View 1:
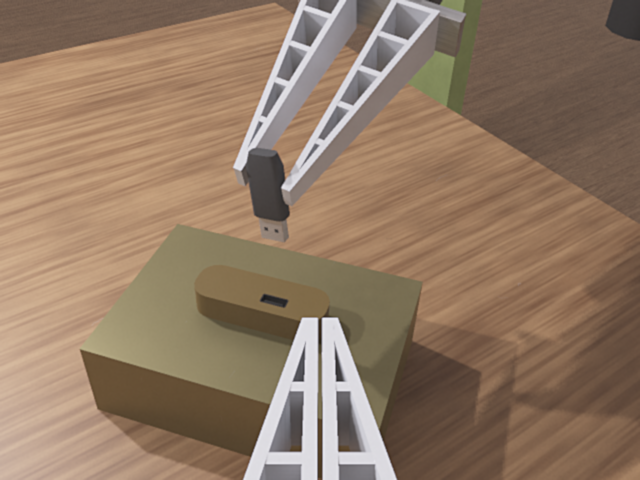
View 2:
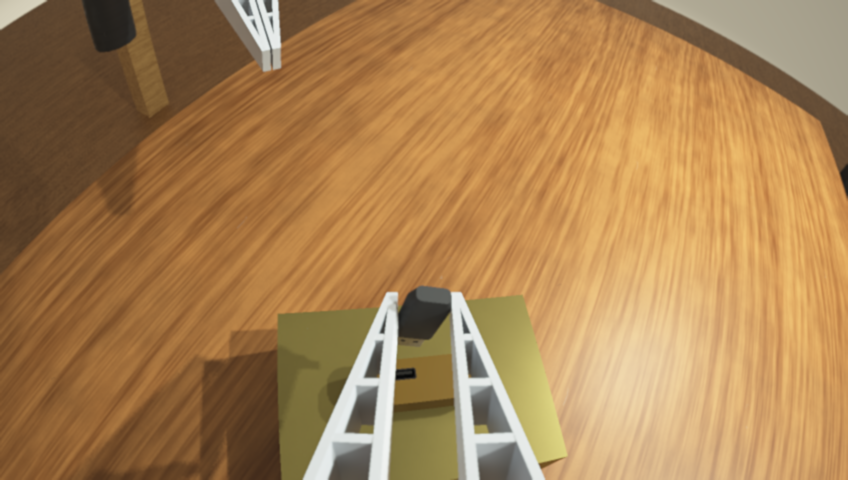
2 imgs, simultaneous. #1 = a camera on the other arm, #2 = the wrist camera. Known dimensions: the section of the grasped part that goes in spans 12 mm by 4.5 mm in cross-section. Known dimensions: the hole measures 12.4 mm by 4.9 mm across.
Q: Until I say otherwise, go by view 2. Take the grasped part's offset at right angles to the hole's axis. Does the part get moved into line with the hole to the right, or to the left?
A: right

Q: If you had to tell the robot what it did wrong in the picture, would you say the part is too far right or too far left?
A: I'd say it's too far left.

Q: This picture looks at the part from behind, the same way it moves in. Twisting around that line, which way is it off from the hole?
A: Clockwise.

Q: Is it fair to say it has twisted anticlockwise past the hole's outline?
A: No

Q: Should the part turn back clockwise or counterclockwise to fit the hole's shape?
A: counterclockwise

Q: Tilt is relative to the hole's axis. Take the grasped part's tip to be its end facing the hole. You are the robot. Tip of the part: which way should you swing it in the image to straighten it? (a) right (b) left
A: a

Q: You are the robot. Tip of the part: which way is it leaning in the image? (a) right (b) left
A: b

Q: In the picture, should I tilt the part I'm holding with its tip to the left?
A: No
